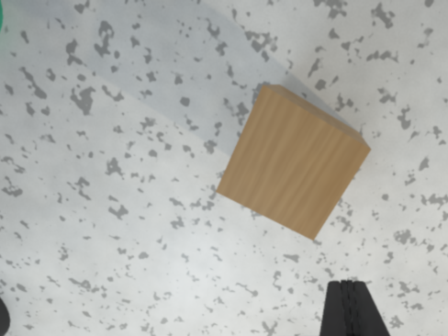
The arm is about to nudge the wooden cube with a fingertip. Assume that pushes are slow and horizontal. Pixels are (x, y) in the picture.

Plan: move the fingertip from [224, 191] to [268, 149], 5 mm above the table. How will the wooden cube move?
It slides, and turns clockwise by about 30° (seen from above).
